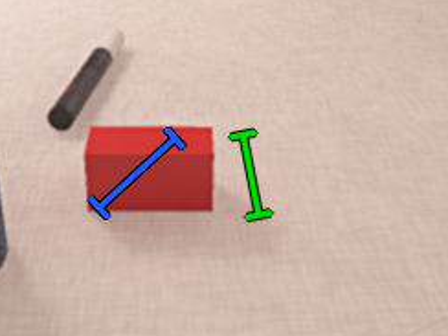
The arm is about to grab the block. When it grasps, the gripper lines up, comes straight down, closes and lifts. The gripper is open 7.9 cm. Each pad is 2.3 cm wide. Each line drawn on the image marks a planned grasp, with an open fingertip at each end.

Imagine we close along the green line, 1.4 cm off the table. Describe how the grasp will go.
The fingers miss it, and close on air.
